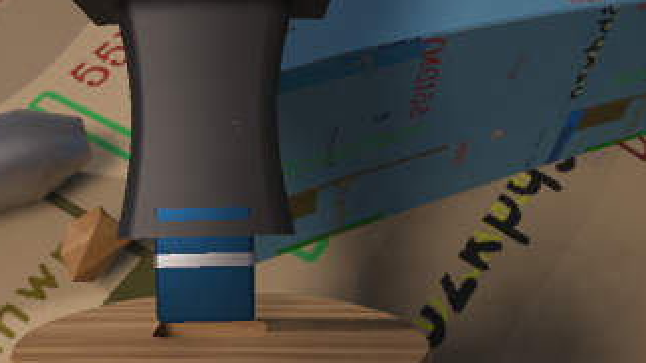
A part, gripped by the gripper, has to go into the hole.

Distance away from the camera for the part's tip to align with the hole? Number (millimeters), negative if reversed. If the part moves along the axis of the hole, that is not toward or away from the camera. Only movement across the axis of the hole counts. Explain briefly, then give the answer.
Leading end at [207, 317], hole at [211, 328]
Gap along the axis ≈ 0.9 mm
Pushed straight in, it lands at [207, 325]
Its miss has a component of 3.6 px away from the camera
Scale that way ≈ 2.24 px/mm
Offset = 3.6 / 2.24 = 1.6 mm
Final answer: -1.6
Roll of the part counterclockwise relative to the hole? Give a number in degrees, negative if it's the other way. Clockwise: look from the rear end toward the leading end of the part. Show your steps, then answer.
Across its leading end, its midline runs from [162, 318] to [253, 316]
Matched to the hole, that would run from [162, 318] to [252, 316]
So it's rolled about 2° counterclockwise
Final answer: +2
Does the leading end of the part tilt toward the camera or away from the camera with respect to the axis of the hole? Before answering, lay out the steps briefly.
If it were straight, the part would be seen about 77° from end-on
It's seen about 81° from end-on
Its rear end leans 81 - 77 = 4° away from the camera, so its leading end points toward the camera
Final answer: Toward
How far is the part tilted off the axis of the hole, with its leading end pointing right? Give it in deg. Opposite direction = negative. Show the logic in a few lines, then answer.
Leading end at [207, 317]
30 mm back along its center line: [203, 44]
If it were straight, that would be at [204, 40]
The difference has a component of 1.3 px left
At about 9.51 px/mm, that's 1.3 / 9.51 = 0.1 mm
Its rear end leans asin(0.1 / 30) = 0° that way
Final answer: 0
